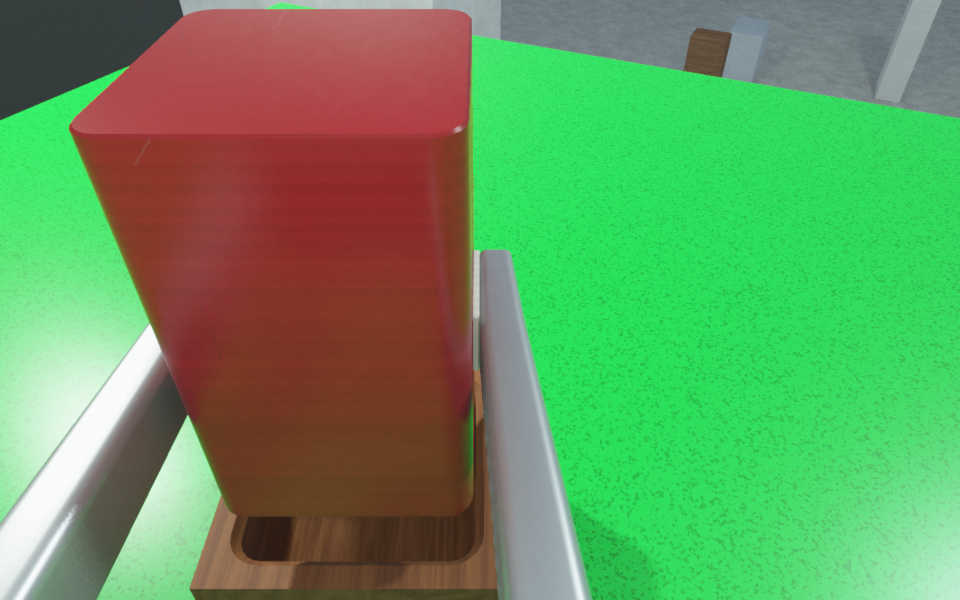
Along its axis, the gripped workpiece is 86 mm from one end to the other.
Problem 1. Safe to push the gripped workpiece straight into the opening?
Yes. It's lined up and straight, so slide it straight in.
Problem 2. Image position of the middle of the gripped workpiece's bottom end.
(362, 419)
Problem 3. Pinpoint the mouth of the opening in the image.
(369, 457)
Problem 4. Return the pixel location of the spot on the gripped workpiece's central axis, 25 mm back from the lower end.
(350, 342)
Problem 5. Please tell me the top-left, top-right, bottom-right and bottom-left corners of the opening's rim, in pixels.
(286, 379), (476, 379), (475, 556), (232, 556)
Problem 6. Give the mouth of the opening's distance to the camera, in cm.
17.7 cm
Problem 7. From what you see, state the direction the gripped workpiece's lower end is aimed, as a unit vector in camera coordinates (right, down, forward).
[0.00, 0.77, 0.64]
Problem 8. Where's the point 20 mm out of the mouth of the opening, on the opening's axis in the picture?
(360, 404)
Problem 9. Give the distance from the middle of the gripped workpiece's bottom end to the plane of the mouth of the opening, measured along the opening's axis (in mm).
14.6 mm
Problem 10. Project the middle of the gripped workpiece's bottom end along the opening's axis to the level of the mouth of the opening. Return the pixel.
(369, 456)
